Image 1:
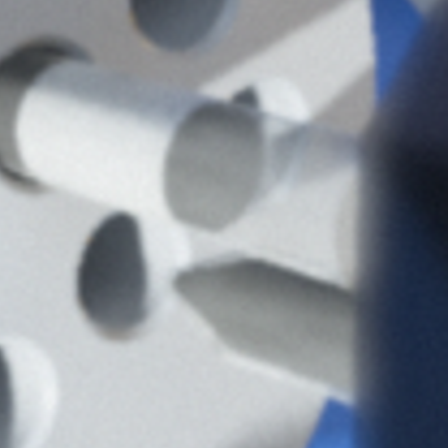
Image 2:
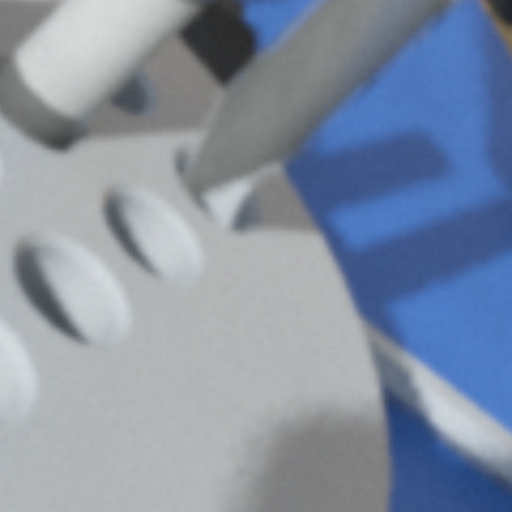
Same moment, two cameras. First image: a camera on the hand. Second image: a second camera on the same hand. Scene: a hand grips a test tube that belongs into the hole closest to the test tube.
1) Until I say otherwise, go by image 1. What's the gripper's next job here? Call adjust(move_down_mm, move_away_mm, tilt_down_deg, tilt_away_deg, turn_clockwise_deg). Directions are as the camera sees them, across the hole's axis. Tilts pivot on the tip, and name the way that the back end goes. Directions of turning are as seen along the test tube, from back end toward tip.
adjust(0.7, 0.4, 2, -1, 0)
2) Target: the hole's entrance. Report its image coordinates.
[133, 272]
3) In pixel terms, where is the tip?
[175, 280]
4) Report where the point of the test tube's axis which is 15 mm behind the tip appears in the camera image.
[289, 317]
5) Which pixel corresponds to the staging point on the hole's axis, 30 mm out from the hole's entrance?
[355, 357]
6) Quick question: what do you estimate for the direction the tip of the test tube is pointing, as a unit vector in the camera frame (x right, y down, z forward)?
[-0.76, -0.26, 0.60]
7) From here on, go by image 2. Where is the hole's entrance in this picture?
[153, 233]
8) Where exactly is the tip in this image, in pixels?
[188, 191]
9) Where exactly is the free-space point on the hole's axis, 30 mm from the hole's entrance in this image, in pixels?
[337, 56]
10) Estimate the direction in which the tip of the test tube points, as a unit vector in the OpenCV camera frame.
[-0.72, 0.67, 0.19]
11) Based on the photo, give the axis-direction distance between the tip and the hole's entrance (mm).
6
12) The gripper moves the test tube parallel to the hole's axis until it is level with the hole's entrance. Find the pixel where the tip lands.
[150, 227]
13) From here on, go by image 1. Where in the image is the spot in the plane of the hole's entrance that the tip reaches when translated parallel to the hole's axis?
[133, 264]
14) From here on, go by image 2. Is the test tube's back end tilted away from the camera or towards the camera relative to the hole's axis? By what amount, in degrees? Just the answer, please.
3° away
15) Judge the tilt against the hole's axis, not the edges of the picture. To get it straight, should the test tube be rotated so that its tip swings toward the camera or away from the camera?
Away from the camera
